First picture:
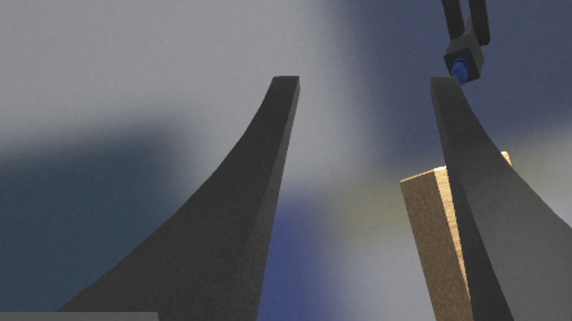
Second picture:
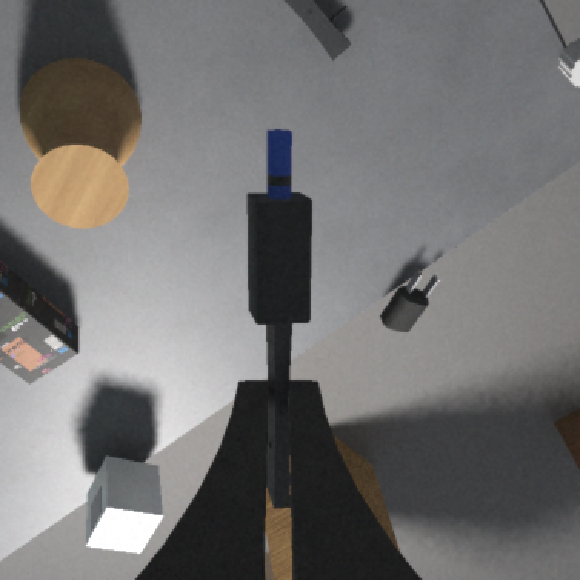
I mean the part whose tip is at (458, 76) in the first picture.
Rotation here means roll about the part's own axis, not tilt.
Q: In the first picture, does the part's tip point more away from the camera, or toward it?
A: toward
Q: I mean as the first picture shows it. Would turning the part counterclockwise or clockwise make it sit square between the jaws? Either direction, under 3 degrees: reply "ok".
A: clockwise
